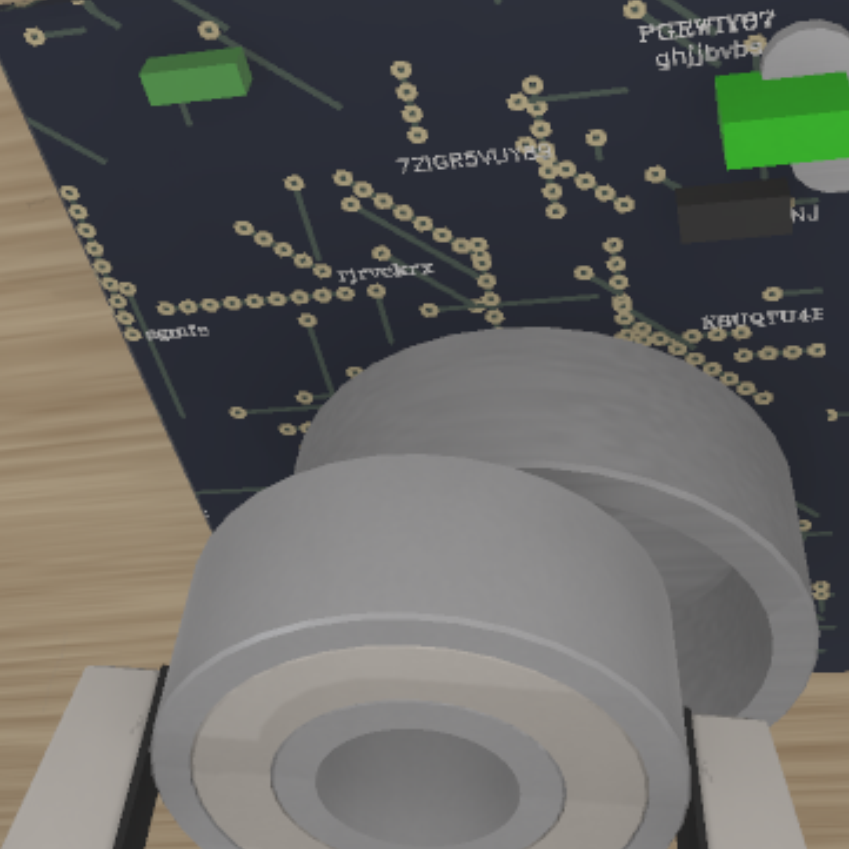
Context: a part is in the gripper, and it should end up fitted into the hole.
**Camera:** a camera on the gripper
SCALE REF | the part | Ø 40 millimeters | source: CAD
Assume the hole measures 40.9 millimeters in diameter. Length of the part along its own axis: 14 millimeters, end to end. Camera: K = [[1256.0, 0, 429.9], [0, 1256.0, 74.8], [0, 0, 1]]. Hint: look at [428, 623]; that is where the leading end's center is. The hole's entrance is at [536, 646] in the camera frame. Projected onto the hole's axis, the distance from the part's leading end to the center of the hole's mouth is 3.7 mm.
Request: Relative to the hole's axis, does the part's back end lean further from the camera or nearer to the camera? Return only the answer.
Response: nearer
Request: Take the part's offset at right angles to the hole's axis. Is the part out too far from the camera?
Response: No
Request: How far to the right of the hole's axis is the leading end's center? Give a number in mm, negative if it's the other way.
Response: -9.4
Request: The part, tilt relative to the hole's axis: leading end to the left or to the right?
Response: left
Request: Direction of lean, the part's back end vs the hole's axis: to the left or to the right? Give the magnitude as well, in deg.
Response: 2° right
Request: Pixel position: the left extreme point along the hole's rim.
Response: [309, 626]
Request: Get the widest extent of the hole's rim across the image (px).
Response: 464
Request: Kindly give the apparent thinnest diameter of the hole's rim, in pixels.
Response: 269
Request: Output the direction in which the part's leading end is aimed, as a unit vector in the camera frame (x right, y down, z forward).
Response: [0.06, -0.51, 0.86]
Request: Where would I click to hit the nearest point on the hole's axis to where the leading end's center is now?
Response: [535, 686]
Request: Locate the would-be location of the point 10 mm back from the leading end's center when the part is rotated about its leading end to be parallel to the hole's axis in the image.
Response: [416, 742]
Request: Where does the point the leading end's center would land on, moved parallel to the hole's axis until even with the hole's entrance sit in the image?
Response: [432, 584]
